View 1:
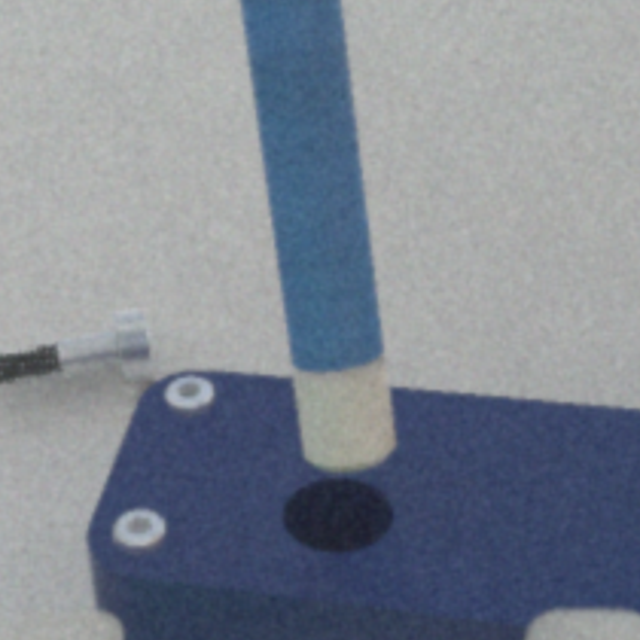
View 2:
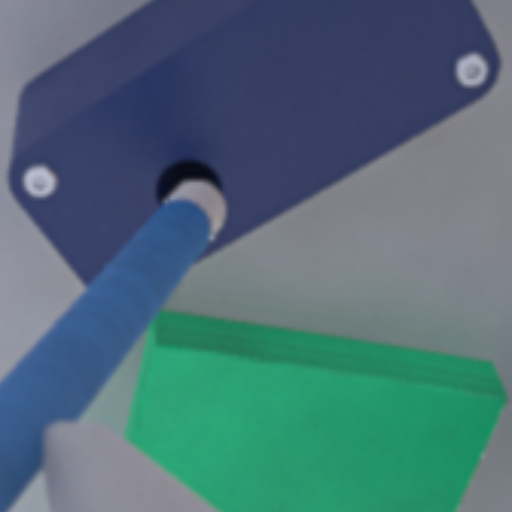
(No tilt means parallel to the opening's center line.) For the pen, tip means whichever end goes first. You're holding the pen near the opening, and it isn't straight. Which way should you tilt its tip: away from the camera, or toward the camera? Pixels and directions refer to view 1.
away
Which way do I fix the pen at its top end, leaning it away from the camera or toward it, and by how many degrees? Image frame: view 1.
Toward the camera, 19.5°
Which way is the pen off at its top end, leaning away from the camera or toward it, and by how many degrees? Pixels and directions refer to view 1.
Away from the camera, 19.5°
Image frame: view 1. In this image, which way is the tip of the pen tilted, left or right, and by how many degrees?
Right, 6.7 degrees
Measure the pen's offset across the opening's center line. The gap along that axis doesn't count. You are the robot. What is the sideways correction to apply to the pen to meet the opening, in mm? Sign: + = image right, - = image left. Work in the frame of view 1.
-1 mm
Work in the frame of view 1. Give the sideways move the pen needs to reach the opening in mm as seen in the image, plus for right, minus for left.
-1 mm
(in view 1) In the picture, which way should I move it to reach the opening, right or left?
left
